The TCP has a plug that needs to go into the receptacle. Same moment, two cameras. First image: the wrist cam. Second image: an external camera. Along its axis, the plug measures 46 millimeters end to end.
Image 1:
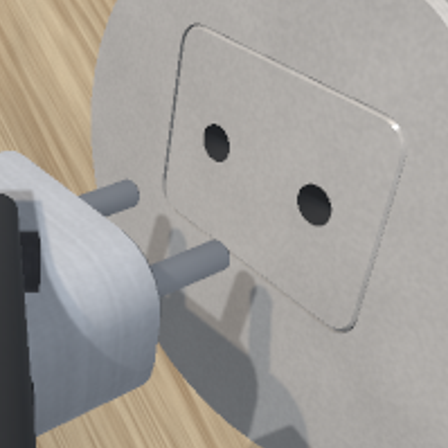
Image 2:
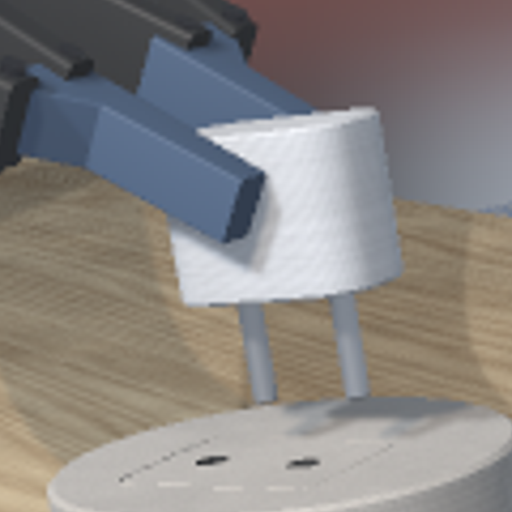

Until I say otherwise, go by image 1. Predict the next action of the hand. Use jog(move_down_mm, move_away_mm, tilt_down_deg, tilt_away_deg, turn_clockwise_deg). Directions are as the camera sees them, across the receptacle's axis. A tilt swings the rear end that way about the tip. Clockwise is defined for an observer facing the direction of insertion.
jog(-2.8, -11.0, -2, 2, 0)
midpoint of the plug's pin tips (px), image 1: x=174, y=221
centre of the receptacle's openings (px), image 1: x=262, y=172
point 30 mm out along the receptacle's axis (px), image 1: x=79, y=229
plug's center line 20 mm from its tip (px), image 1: x=61, y=264
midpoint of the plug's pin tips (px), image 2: x=312, y=399
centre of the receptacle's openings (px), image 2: x=257, y=462
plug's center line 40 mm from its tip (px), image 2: x=271, y=162
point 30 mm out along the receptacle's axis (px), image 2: x=232, y=286
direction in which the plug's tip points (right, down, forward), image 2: [0.15, 0.92, 0.35]
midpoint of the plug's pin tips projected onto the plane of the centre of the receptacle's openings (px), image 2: x=318, y=449
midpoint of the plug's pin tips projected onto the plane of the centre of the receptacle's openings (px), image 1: x=220, y=206
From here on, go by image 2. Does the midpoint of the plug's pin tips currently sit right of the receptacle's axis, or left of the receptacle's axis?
right
